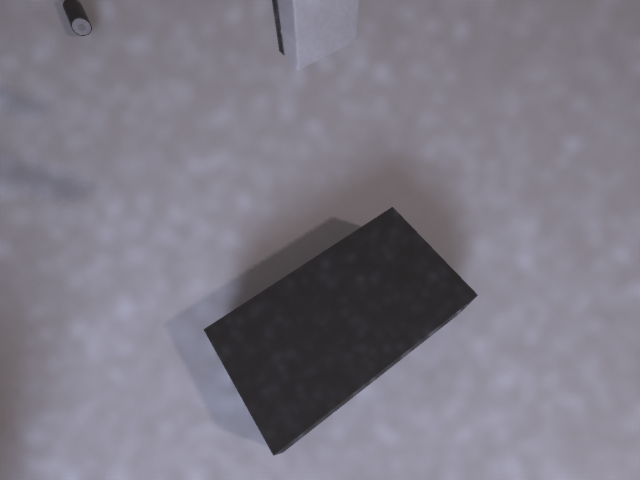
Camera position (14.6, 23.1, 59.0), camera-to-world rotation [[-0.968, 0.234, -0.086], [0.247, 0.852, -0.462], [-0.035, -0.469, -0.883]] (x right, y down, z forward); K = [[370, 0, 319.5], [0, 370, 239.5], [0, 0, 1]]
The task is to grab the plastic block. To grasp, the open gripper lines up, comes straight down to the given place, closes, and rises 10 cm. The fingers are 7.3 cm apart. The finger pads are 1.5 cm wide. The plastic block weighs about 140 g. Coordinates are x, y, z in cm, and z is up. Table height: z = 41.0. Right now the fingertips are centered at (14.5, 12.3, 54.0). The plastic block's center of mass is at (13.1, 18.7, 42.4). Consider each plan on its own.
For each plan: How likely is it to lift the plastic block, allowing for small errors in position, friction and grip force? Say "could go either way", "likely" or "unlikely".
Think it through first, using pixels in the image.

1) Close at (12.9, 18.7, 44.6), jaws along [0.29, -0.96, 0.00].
Open fingertips: (300, 237) and (401, 386)
Their height above the table: 3.6 cm
Way in: clear.
Between the pads: nothing. They close 0.8 cm short of it.
Answer: unlikely

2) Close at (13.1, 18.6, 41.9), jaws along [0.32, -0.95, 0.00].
Open fingertips: (299, 262) and (388, 392)
Their height above the table: 0.9 cm
Way in: clear.
The fingers overlap it by 1.9 cm from their tips.
Width at the pads: 5.5 cm
Once gripped, the pads press on it head-on.
Weight: about 140 g
Center of mass: (341, 321), 0.0 cm horizontally from the middle of where it's gripped
The pads can hold that.
Answer: likely

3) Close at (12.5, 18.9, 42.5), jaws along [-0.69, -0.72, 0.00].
Open fingertips: (314, 397) and (388, 257)
Their height above the table: 1.5 cm
Way in: a finger hits the plastic block at (328, 406).
Answer: unlikely

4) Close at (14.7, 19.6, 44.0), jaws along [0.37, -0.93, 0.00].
Open fingertips: (259, 274) and (365, 423)
Their height above the table: 3.0 cm
Way in: clear.
Between the pads: nothing. They close 0.2 cm short of it.
Answer: unlikely

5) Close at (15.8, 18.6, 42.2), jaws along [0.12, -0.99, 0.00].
Open fingertips: (258, 267) and (309, 418)
Their height above the table: 1.2 cm
Way in: a finger hits the plastic block at (325, 410).
Answer: unlikely
